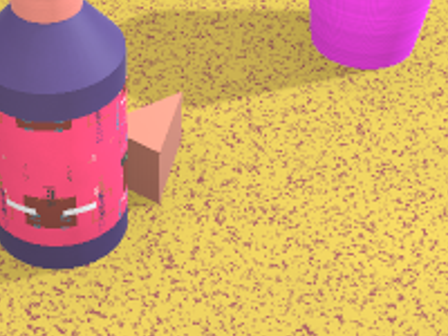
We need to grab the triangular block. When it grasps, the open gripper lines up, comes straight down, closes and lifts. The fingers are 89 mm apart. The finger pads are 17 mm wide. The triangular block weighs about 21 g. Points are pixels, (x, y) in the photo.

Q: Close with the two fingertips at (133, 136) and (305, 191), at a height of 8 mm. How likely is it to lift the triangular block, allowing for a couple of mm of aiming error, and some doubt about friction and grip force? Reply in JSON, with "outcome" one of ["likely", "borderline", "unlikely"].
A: {"outcome": "likely"}
